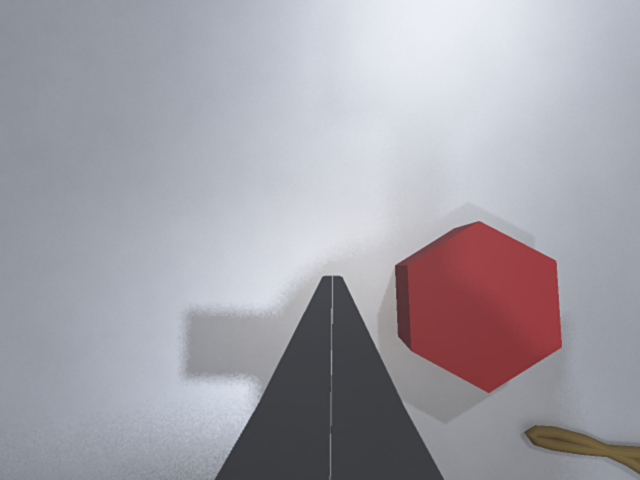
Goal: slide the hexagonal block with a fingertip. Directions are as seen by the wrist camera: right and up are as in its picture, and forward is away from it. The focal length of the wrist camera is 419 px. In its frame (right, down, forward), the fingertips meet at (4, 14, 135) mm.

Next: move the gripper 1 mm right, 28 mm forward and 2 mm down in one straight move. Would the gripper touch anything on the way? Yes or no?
Yes

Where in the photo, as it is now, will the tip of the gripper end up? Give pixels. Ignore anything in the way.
(332, 278)

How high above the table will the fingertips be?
-15 mm

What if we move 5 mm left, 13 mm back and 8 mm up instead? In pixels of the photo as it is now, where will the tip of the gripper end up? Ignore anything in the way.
(316, 260)

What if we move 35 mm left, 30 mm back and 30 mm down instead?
(194, 415)

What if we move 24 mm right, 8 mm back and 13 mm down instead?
(411, 326)
